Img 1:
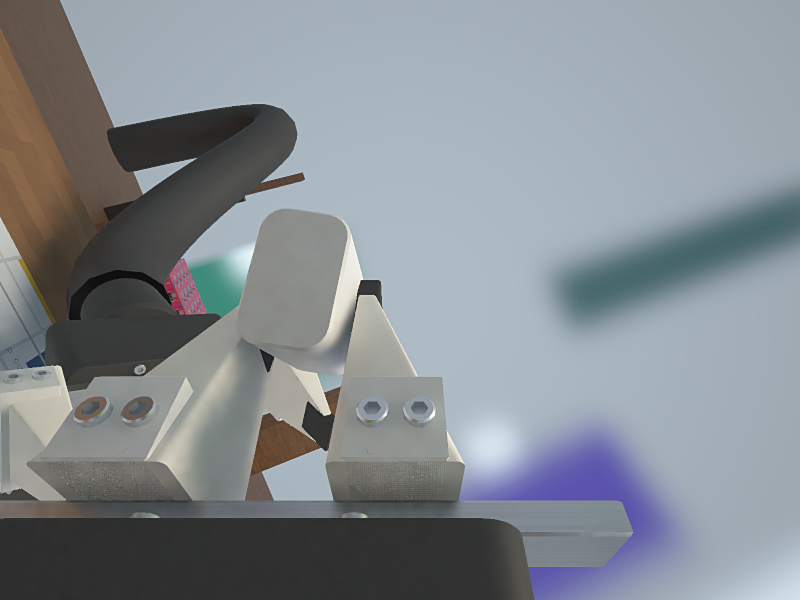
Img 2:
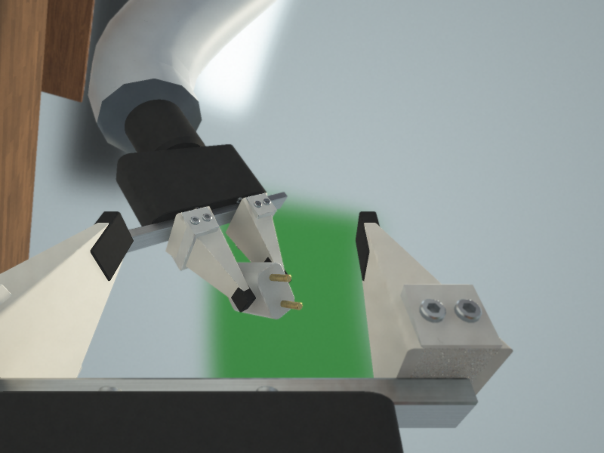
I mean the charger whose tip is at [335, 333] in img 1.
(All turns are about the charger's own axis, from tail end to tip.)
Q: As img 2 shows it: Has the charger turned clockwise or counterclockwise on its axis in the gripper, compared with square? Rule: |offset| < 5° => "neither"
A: counterclockwise
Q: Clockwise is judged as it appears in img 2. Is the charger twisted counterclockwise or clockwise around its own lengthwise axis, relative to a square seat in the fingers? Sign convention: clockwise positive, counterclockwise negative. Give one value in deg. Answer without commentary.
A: -9
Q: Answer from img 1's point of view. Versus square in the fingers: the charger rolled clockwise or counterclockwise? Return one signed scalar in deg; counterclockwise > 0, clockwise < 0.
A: -9
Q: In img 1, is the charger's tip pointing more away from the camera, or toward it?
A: away
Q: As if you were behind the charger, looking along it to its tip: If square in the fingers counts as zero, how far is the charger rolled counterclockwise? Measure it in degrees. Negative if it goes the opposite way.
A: -9
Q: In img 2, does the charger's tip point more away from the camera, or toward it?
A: toward
